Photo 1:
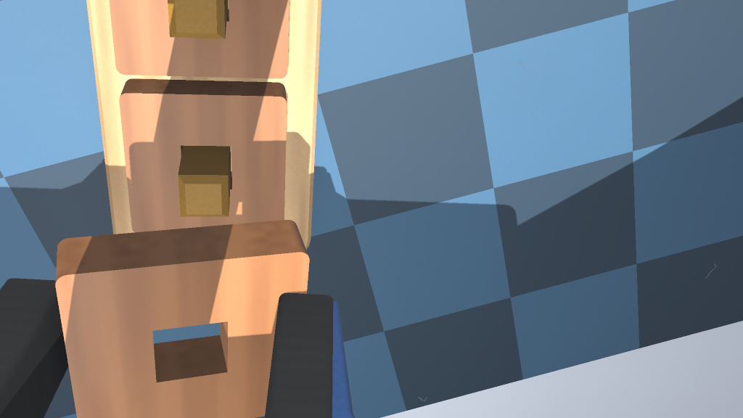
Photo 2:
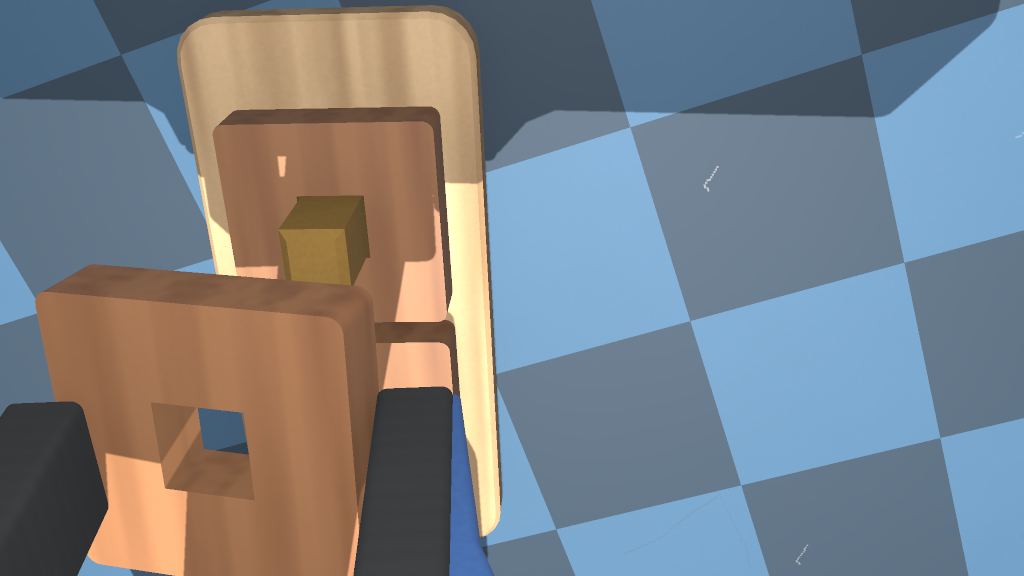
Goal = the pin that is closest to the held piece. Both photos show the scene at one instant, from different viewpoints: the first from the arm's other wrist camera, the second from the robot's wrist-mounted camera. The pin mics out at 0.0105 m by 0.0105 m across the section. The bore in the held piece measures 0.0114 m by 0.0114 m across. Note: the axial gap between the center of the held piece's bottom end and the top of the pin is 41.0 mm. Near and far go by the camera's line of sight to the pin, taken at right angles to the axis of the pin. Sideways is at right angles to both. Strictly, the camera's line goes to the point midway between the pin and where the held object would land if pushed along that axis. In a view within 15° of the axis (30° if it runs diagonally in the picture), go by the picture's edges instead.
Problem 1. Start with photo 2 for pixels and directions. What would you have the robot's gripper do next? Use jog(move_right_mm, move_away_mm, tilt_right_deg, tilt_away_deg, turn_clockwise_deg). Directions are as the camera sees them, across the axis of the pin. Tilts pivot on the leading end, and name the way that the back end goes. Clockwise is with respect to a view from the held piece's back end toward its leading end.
jog(-1.3, -0.6, 10, -2, -1)

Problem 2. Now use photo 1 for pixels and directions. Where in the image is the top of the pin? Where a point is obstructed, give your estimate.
(203, 199)

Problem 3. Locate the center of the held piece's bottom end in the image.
(185, 314)

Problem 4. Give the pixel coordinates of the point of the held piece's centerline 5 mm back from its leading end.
(189, 335)

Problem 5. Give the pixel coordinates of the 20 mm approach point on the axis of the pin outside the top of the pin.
(198, 251)

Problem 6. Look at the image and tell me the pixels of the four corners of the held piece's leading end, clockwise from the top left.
(55, 237), (297, 217), (286, 374), (81, 405)

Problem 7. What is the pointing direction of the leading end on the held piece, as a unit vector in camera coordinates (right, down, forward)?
[-0.30, -0.56, 0.77]

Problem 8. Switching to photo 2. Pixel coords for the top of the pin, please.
(313, 263)

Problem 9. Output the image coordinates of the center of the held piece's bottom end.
(240, 413)

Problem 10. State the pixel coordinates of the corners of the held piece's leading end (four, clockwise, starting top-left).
(81, 262), (372, 286), (391, 557), (129, 520)

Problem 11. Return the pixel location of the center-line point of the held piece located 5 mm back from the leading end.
(220, 434)

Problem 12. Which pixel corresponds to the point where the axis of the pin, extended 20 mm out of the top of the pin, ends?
(279, 323)

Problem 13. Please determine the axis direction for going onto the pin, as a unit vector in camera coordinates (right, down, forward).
[0.06, -0.44, 0.90]

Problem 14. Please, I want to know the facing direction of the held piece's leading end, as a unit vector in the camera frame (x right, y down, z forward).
[0.23, -0.37, 0.90]

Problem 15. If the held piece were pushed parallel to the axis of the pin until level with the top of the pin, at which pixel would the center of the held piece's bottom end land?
(319, 270)

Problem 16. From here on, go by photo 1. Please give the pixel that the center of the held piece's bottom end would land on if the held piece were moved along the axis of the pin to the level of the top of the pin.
(199, 194)
